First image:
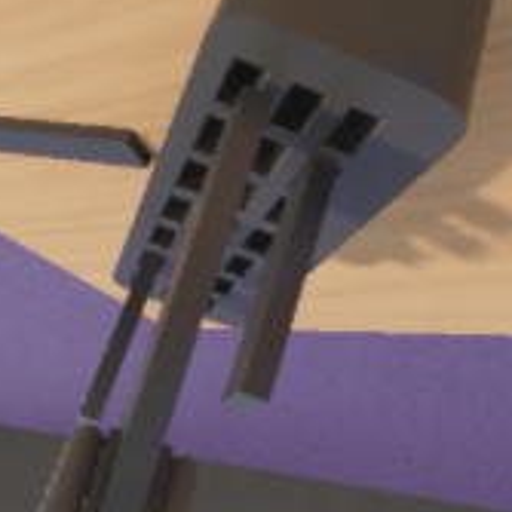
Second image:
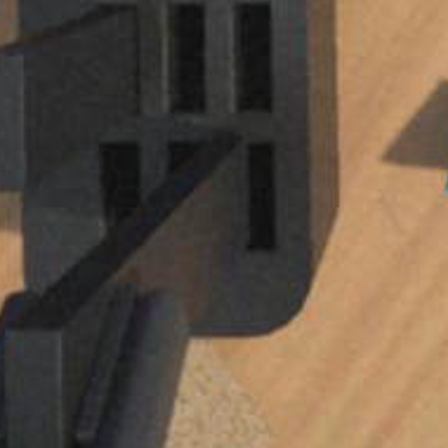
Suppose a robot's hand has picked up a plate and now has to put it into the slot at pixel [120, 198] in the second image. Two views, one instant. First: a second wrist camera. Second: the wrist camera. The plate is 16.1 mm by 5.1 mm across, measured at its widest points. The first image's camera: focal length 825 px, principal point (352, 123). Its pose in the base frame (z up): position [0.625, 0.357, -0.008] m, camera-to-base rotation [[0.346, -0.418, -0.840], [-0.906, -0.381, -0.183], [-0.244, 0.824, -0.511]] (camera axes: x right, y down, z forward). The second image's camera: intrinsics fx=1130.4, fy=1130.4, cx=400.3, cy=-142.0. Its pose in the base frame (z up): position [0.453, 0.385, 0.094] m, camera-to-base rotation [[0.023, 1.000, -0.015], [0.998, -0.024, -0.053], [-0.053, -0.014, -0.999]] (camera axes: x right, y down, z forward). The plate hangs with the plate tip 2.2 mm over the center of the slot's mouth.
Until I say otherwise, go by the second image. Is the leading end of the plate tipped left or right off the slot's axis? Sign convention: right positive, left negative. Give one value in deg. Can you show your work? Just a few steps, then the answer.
Leading end at (232, 187)
50 mm back along its center line: (125, 314)
If it were straight, that would be at (139, 314)
The difference has a component of 14.7 px left
At about 9.02 px/mm, that's 14.7 / 9.02 = 1.6 mm
Its rear end leans asin(1.6 / 50) = 2° that way, so its leading end points right
Answer: 2

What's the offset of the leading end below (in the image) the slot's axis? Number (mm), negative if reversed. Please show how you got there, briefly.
Leading end at (232, 187), slot at (120, 198)
Gap along the axis ≈ 2.2 mm
Pushed straight in, it lands at (235, 184)
Its miss has a component of 15.7 px up in the image
Scale that way ≈ 6.45 px/mm
Offset = 15.7 / 6.45 = 2.4 mm
Answer: -2.4
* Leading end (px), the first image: (248, 110)
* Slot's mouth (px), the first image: (350, 135)
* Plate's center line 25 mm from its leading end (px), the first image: (204, 241)
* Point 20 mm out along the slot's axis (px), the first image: (320, 236)
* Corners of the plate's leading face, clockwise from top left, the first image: (245, 83), (275, 95), (251, 134), (224, 124)
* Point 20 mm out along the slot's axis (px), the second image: (77, 239)
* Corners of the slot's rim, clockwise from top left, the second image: (101, 144), (137, 144), (139, 251), (103, 251)
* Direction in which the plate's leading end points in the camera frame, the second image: [0.09, 0.01, 1.00]
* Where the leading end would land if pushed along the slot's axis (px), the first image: (252, 100)
